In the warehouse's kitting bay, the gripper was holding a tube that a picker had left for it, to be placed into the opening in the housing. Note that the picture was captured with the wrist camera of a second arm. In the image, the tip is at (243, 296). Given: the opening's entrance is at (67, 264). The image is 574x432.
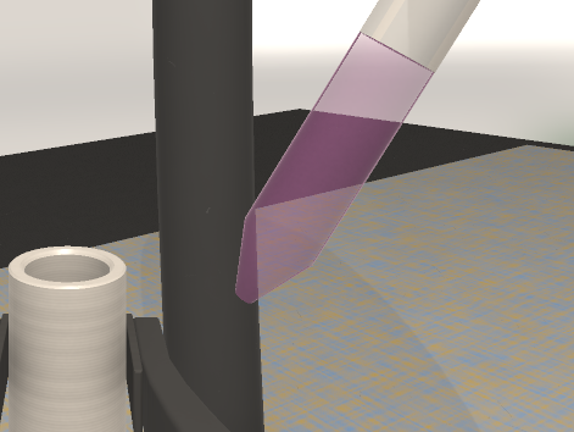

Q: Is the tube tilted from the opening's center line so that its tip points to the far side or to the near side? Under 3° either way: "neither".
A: Far side

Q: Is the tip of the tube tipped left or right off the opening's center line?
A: Left

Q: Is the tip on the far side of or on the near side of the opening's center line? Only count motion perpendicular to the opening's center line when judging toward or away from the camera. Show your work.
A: Tip at (243, 296), opening at (67, 264)
Gap along the axis ≈ 0.9 mm
Pushed straight in, it lands at (243, 302)
Its miss has a component of 31.1 px to the near side
Scale that way ≈ 2.09 px/mm
Offset = 31.1 / 2.09 = 14.9 mm
=> Near side

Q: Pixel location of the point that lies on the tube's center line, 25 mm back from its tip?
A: (322, 170)

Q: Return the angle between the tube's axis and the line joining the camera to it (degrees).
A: 71

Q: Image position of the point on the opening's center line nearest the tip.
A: (67, 259)

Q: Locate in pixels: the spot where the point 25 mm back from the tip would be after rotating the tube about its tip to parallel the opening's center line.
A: (243, 146)
